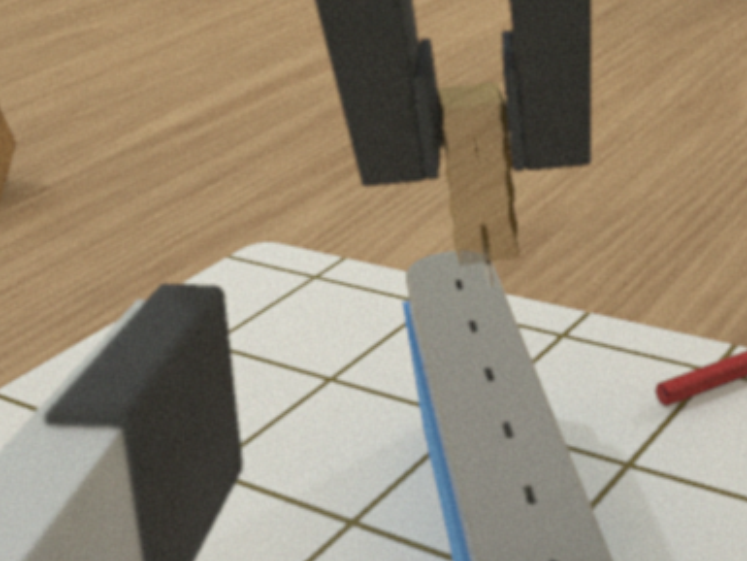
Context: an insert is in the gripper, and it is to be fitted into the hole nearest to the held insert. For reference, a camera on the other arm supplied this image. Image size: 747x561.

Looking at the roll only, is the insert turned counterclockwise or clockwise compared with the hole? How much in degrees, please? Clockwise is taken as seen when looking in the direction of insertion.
Can't tell exactly from this view: probably between 29.0° clockwise and 2.0° counterclockwise. I'd look again from closer, or from another side.
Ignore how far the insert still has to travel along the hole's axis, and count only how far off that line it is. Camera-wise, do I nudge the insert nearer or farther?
farther
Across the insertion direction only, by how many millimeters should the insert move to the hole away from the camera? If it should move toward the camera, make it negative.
+1.6 mm
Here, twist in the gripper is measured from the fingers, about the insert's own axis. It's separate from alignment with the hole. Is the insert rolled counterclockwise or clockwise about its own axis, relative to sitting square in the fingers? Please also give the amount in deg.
Unclear from this view: somewhere between 5.0° clockwise and 26.0° counterclockwise. I'd look again from closer, or from another side.
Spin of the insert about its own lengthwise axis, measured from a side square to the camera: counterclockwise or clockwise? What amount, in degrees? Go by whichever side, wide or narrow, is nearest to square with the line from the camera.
Unclear from this view: somewhere between 19.0° clockwise and 12.0° counterclockwise. A closer look or another angle would help.
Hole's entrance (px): (507, 429)
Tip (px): (489, 280)
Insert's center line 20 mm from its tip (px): (477, 161)
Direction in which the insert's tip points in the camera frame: [0.06, 0.86, 0.51]
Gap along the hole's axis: 29.9 mm
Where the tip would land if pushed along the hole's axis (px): (508, 435)
